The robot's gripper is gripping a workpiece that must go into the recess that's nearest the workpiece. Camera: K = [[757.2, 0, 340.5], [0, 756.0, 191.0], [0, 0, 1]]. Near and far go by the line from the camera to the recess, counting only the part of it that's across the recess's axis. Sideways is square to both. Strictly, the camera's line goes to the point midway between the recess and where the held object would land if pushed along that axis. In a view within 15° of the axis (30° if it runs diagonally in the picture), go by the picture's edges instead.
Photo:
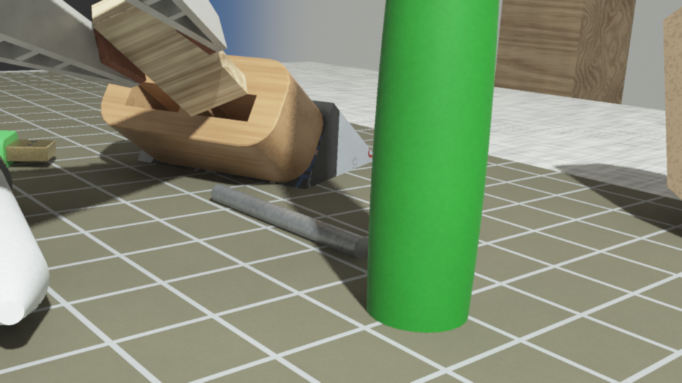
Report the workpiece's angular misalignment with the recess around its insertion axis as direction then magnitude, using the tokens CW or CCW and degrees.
CCW 30
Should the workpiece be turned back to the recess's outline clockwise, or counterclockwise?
clockwise
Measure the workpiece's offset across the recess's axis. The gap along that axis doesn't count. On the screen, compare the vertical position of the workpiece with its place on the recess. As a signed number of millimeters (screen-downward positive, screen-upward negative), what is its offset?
-0.8 mm
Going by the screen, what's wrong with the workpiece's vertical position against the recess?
It's high
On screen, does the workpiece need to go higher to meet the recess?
No
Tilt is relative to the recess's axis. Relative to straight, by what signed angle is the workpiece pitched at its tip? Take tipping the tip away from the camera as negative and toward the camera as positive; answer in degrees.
+2°
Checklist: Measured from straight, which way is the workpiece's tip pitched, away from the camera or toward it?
The tip is pitched 2° toward the camera.
